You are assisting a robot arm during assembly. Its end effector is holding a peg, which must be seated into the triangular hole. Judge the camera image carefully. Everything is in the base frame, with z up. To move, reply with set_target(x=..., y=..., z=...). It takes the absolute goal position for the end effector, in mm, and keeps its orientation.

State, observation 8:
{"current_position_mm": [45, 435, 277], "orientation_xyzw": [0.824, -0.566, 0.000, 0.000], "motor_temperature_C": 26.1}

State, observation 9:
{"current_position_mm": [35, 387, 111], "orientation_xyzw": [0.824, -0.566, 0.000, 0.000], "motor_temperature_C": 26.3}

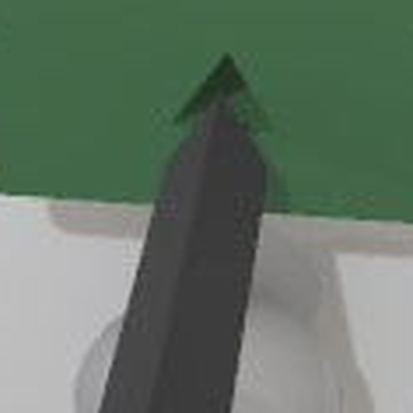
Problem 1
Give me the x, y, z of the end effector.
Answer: [35, 387, 111]
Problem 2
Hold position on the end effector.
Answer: set_target(x=35, y=387, z=111)
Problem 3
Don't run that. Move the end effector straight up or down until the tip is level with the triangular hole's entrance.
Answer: set_target(x=35, y=387, z=103)
